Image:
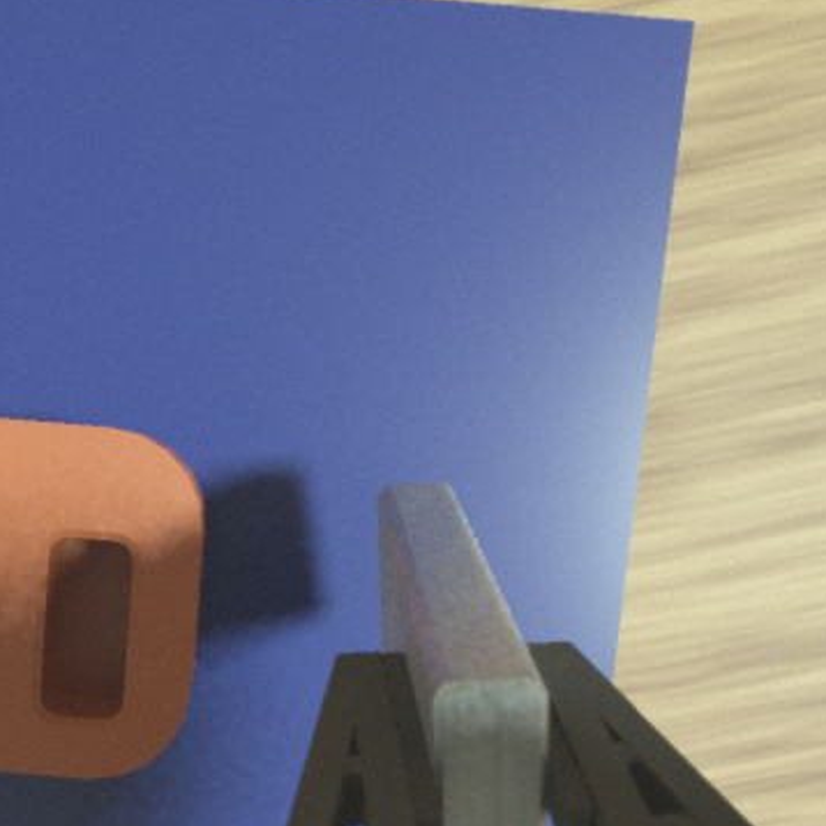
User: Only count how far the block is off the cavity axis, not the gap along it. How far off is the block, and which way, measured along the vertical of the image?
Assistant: 8.5 mm toward the top

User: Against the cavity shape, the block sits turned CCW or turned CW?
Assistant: CCW

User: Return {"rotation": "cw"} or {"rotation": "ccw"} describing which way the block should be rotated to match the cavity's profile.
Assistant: {"rotation": "cw"}

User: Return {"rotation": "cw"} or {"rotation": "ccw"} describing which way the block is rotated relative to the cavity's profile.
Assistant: {"rotation": "ccw"}

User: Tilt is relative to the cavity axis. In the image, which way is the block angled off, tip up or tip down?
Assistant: Tip up

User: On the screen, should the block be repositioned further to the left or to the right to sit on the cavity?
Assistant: It should be repositioned further to the left.

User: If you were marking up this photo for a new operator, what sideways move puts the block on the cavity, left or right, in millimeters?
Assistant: Left, 40.4 mm

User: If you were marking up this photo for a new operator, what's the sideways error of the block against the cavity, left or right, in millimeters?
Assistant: Right, 40.4 mm
